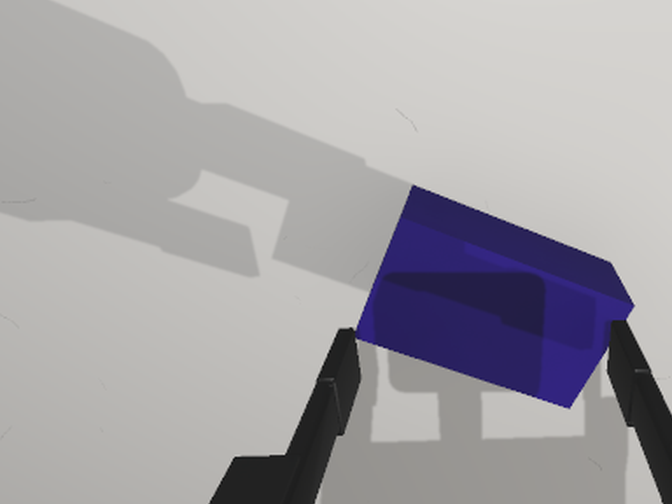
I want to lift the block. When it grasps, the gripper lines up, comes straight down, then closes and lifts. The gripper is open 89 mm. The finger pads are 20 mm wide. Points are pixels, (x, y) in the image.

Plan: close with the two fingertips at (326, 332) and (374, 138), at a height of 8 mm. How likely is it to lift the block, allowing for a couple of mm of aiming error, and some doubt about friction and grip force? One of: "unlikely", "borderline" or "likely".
unlikely
